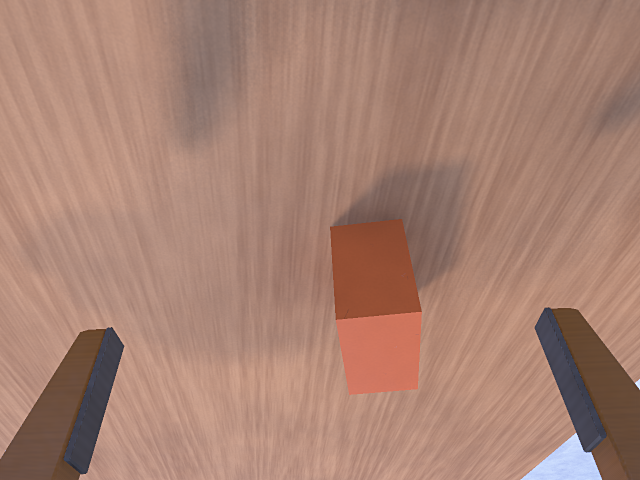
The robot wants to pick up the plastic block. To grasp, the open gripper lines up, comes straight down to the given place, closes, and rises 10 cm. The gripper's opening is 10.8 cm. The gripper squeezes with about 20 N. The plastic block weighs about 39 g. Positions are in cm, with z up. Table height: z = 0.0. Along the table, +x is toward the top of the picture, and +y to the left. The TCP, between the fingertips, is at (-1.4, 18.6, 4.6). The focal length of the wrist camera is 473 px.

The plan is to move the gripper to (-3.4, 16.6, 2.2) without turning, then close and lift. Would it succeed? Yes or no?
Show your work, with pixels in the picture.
Open fingertips: (219, 304) and (553, 288)
Their height above the table: 2.2 cm
Way in: clear.
The fingers overlap it by 1.6 cm from their tips.
Width at the pads: 2.4 cm
Once gripped, the pads press on it head-on.
Weight: about 39 g
Center of mass: (374, 309), 1.1 cm horizontally from the middle of where it's gripped
The pads can hold that.
Answer: Yes
